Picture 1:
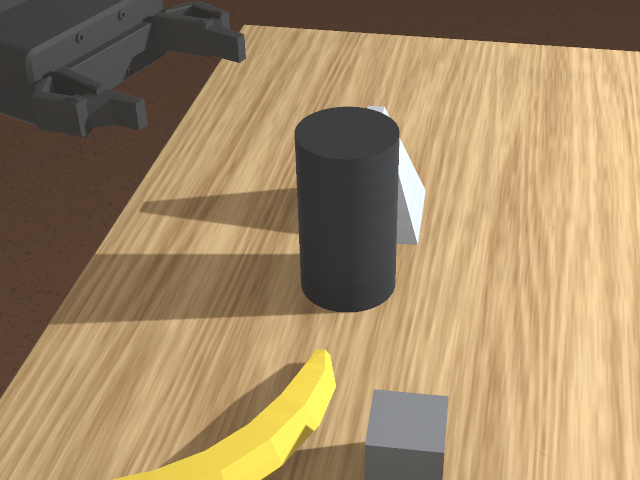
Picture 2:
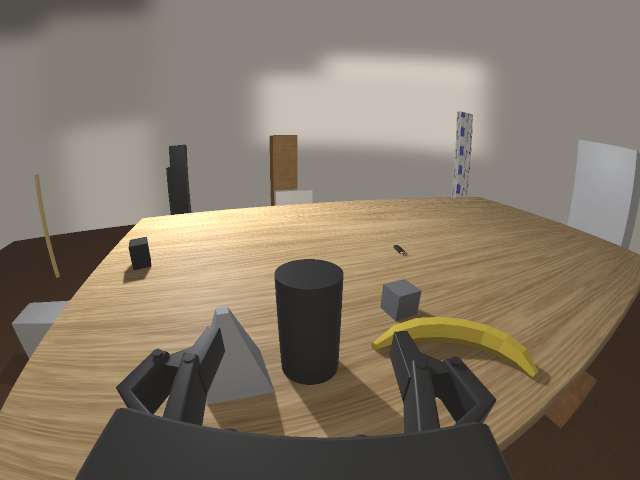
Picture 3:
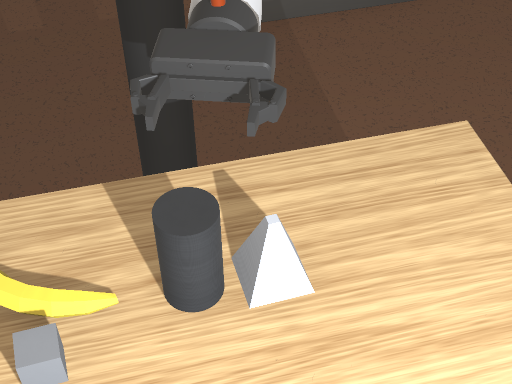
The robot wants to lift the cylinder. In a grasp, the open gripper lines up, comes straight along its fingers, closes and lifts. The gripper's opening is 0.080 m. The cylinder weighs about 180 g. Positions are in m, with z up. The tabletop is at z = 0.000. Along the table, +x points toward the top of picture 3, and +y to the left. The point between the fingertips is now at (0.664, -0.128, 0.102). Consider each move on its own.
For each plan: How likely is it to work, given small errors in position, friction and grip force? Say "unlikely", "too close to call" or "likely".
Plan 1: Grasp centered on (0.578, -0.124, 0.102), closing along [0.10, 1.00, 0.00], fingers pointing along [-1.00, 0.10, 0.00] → too close to call
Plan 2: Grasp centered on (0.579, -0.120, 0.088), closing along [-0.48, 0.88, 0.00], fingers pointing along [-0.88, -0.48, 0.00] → likely
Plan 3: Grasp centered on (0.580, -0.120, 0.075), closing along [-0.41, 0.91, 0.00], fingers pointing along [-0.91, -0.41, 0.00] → likely
